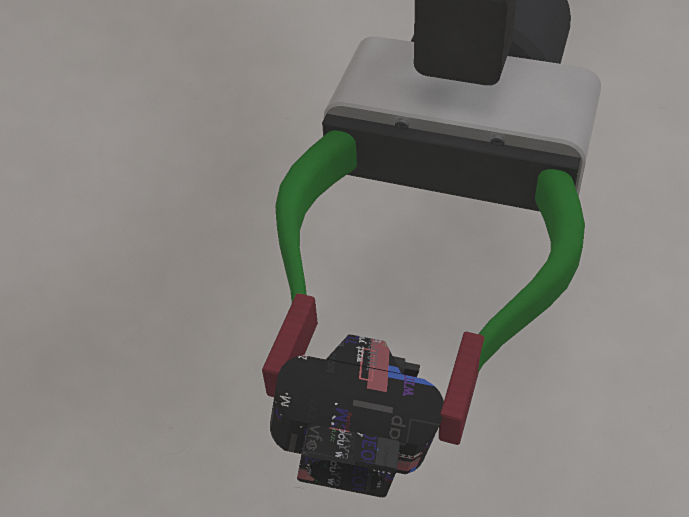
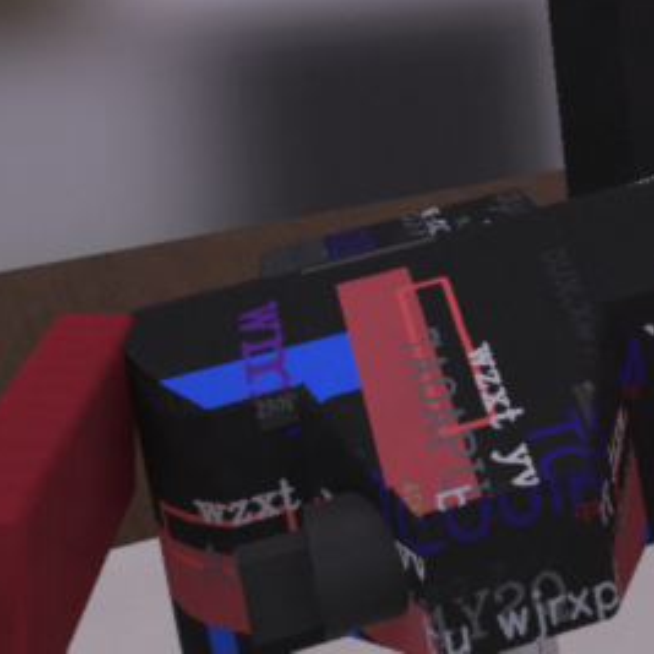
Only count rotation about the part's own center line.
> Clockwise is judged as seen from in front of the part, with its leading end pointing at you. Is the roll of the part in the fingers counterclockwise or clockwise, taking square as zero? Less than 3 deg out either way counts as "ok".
Clockwise
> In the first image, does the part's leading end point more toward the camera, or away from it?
Toward
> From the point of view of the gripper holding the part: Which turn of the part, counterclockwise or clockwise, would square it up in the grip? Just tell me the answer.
Clockwise
